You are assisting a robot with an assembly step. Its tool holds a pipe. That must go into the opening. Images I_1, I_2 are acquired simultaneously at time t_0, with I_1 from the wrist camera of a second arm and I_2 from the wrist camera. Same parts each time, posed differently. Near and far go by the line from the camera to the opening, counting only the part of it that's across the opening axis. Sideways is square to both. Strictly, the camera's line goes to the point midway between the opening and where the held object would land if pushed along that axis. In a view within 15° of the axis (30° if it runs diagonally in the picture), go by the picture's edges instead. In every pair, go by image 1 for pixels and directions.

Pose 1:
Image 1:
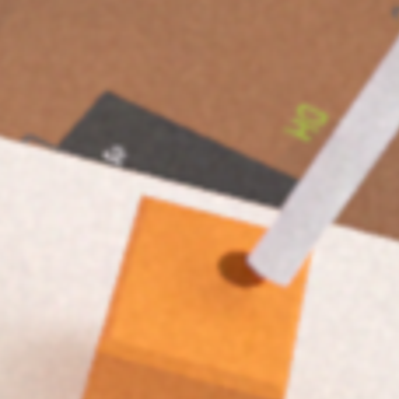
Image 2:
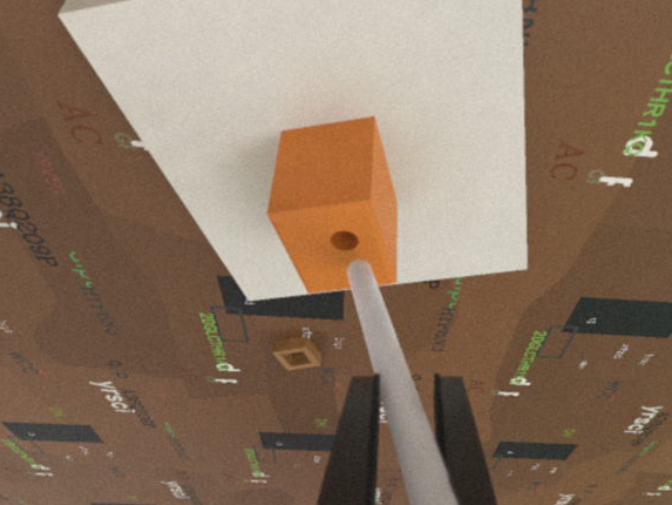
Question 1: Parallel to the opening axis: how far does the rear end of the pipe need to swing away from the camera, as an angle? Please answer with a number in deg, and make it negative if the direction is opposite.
-26
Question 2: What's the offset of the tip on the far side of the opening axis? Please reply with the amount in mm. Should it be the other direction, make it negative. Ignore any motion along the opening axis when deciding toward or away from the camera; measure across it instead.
-5.7
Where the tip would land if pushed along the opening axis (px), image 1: [256, 300]

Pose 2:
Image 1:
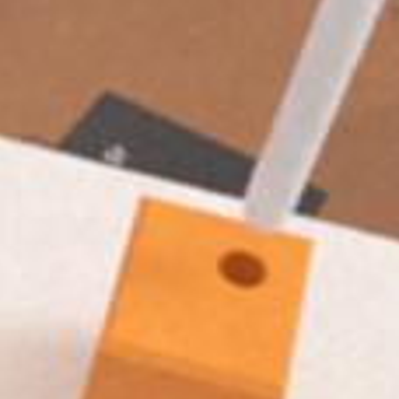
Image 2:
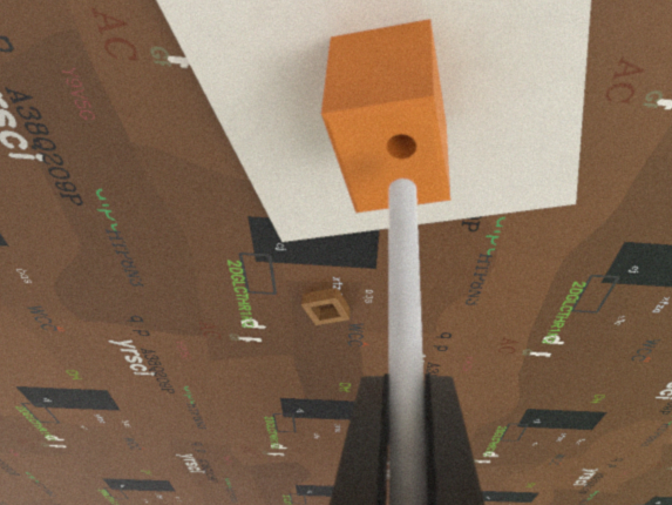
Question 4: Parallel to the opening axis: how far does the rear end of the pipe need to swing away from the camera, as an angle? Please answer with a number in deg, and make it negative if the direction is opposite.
-2
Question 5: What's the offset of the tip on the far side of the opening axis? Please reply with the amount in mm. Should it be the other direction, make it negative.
-2.4
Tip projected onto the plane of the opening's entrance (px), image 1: [239, 278]

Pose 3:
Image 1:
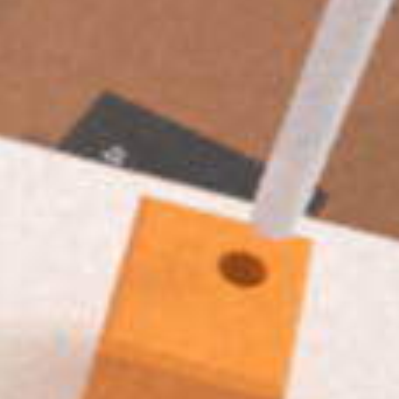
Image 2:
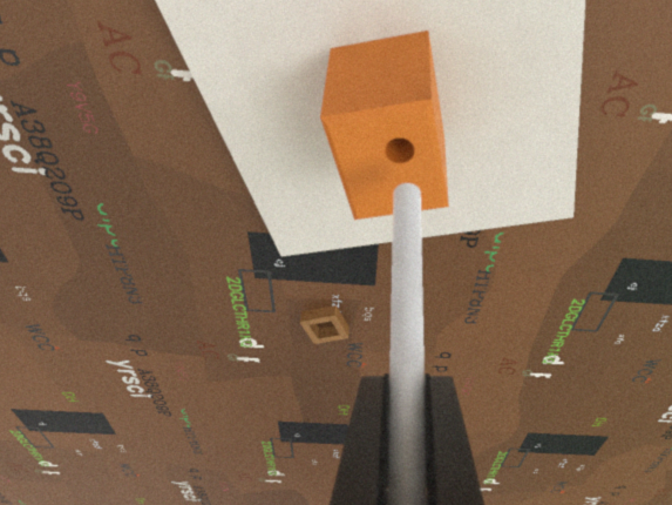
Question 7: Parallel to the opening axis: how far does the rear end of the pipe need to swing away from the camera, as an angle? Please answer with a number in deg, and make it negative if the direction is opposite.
0
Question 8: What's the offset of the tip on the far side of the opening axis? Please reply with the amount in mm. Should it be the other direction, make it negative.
-3.3
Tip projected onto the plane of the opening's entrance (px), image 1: [247, 286]

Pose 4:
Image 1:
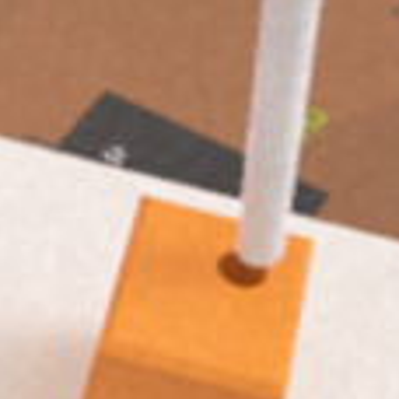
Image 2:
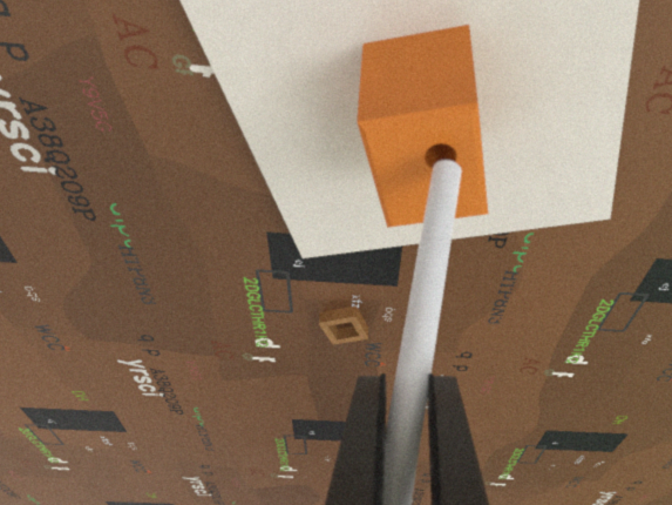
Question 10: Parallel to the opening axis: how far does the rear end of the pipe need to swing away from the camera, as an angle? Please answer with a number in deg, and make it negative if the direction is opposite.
6
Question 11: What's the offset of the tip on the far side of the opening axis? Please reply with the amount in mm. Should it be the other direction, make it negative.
-0.1
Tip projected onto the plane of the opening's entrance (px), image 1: [250, 272]
